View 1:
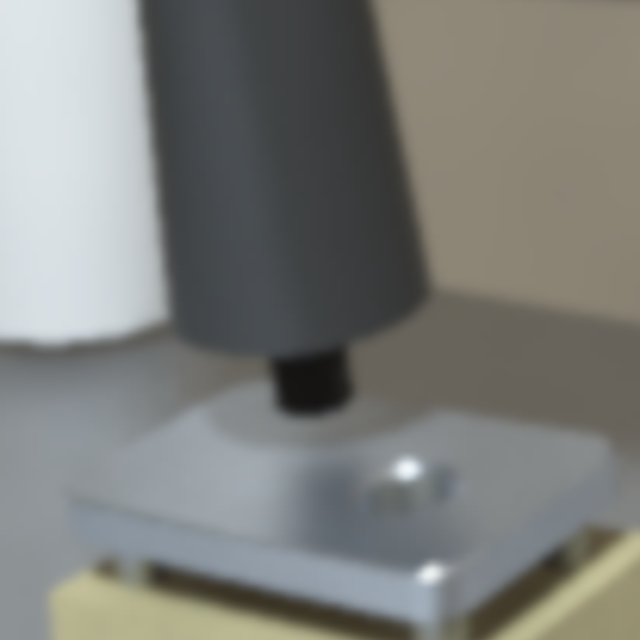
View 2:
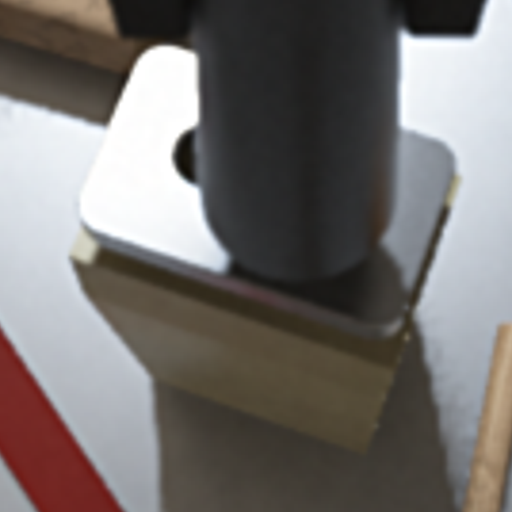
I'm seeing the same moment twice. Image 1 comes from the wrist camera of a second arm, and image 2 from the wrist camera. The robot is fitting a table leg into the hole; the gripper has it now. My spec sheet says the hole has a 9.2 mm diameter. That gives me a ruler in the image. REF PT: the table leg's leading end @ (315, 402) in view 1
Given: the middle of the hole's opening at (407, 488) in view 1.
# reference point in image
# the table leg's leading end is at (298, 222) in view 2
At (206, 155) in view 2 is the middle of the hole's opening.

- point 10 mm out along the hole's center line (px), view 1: (392, 392)
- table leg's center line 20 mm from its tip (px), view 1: (286, 215)
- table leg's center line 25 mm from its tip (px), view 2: (298, 133)
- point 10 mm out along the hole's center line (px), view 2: (203, 121)
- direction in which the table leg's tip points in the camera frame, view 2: [0.00, 0.28, 0.96]
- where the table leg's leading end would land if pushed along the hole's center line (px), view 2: (297, 233)
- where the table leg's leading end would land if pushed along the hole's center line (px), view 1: (321, 436)

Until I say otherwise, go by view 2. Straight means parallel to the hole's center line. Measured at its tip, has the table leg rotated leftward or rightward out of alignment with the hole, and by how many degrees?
Rightward, 2°

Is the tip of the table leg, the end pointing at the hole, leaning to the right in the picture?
Yes

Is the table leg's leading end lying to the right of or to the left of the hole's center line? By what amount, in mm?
12.4 mm right

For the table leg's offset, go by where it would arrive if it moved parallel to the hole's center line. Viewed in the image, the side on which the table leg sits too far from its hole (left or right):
Right

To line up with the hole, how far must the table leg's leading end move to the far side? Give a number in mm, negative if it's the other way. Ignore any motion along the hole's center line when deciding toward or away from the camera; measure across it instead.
+11.8

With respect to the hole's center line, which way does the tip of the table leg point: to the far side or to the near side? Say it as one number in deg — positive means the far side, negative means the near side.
-1

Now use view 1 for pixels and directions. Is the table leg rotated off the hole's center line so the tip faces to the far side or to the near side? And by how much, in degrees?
2 degrees to the far side

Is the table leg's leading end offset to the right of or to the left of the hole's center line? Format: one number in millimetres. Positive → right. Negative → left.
-7.3
